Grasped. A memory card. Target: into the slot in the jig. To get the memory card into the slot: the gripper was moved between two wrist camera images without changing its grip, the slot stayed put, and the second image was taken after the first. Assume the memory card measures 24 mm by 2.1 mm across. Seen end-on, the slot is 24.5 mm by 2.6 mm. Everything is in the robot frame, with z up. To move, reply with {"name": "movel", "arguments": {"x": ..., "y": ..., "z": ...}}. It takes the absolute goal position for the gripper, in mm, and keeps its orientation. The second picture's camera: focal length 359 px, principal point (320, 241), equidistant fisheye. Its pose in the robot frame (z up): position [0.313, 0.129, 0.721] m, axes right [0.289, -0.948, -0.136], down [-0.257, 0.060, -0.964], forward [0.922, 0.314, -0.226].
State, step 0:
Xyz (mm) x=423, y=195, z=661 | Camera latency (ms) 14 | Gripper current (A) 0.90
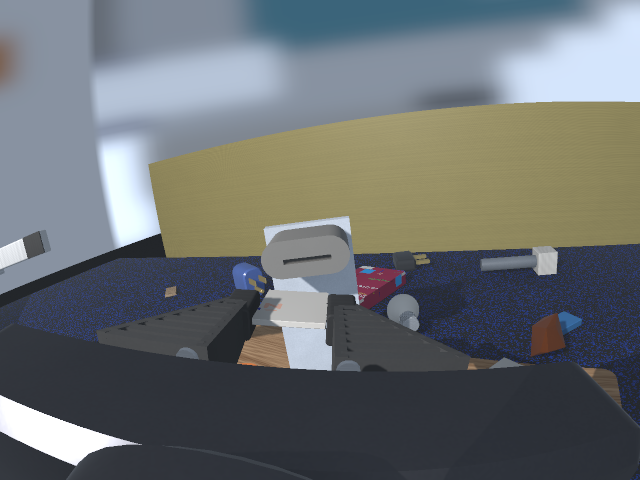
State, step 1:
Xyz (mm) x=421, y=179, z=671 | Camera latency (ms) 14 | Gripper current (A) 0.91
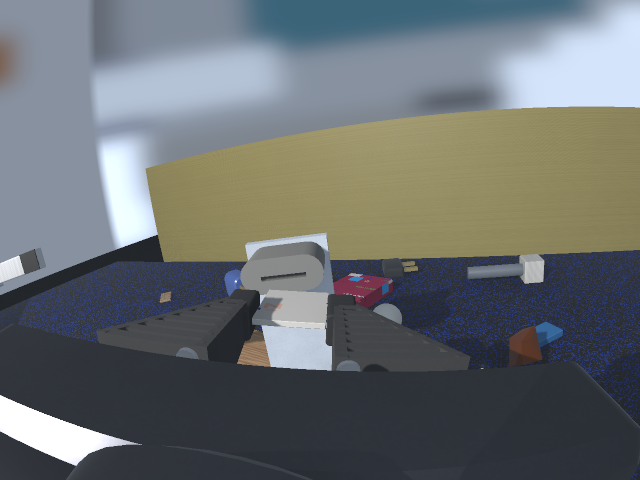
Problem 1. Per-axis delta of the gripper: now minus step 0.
x=-2, y=-16, z=10

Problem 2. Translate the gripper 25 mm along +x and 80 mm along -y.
{"name": "movel", "arguments": {"x": 446, "y": 99, "z": 671}}
